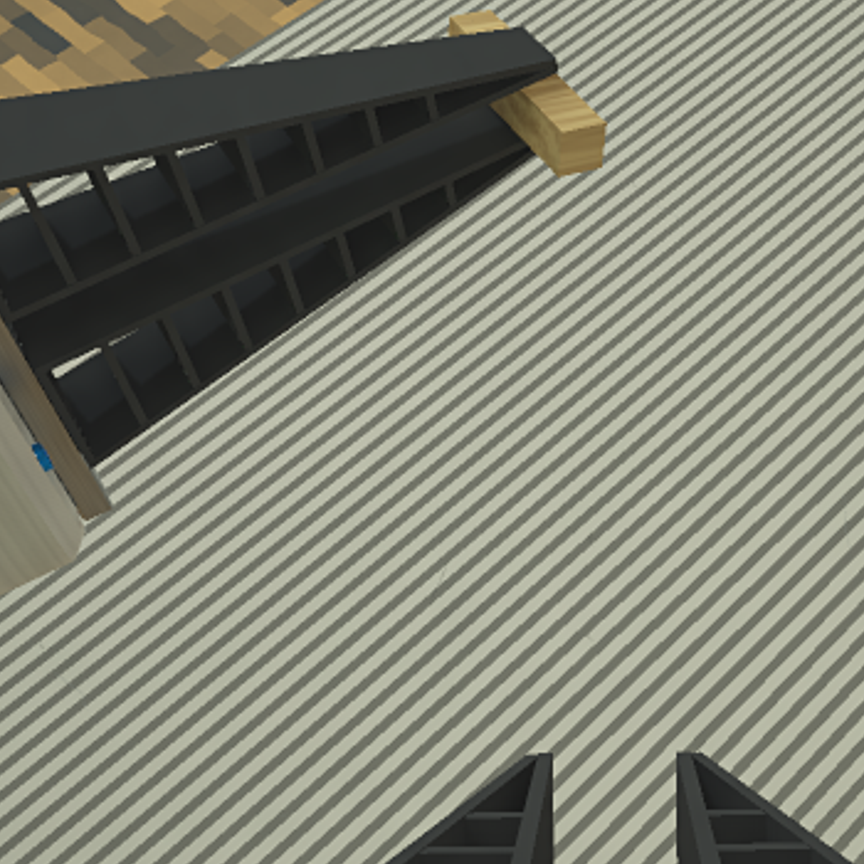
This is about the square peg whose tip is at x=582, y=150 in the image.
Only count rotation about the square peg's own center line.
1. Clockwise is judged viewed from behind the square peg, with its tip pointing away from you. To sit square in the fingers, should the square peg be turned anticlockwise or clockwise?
clockwise
